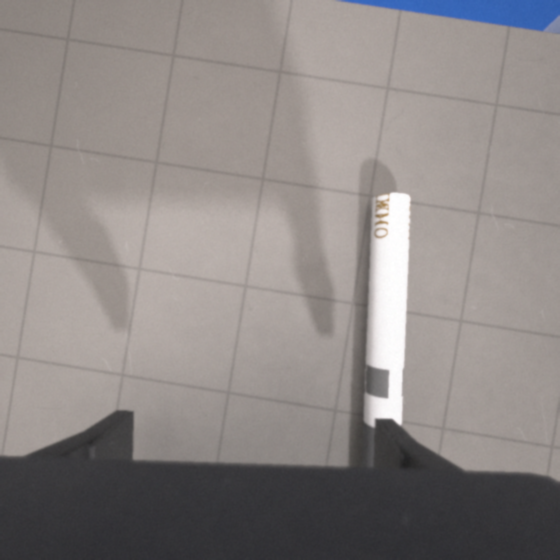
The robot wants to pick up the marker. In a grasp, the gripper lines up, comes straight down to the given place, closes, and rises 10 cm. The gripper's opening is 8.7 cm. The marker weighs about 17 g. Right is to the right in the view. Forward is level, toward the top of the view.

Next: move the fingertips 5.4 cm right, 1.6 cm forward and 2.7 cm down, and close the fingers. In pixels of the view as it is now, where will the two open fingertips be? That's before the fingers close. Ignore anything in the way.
(282, 375) and (478, 381)

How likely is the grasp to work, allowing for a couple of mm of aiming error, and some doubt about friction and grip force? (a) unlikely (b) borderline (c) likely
b
